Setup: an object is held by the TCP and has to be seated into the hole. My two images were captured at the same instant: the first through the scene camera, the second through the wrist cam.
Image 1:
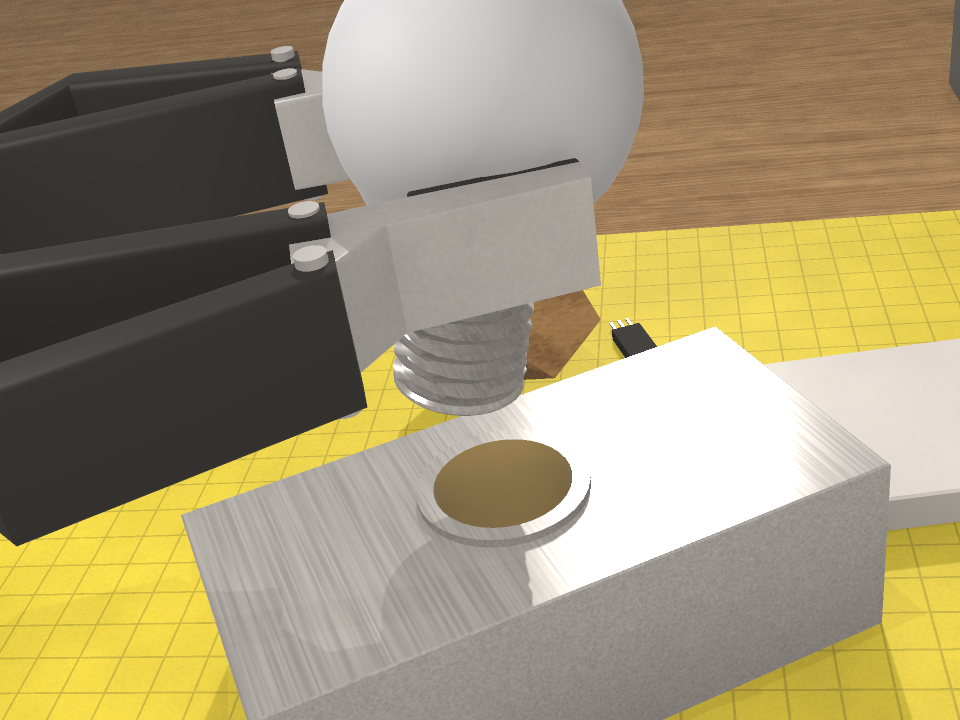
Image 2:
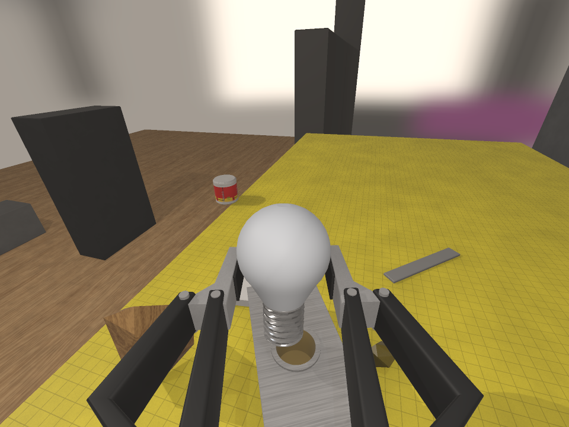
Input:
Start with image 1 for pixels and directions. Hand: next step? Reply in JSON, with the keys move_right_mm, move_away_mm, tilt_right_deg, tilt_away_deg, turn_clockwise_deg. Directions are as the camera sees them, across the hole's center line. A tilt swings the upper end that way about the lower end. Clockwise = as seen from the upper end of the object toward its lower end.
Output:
{"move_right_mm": 5.2, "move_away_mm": -7.5, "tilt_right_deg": -12, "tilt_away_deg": 0, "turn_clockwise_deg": 0}
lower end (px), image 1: (458, 381)
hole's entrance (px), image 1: (502, 481)
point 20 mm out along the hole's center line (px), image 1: (489, 397)
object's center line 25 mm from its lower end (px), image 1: (468, 265)
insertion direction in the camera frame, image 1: [0.14, 0.84, 0.53]
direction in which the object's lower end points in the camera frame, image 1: [-0.08, 0.85, 0.52]
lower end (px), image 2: (283, 332)
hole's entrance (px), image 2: (295, 345)
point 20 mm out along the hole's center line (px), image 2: (295, 326)
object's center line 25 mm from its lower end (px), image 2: (283, 299)
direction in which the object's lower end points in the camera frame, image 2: [0.00, 0.95, 0.30]
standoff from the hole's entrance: 20 mm
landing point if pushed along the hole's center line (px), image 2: (284, 351)
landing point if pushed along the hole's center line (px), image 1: (472, 463)
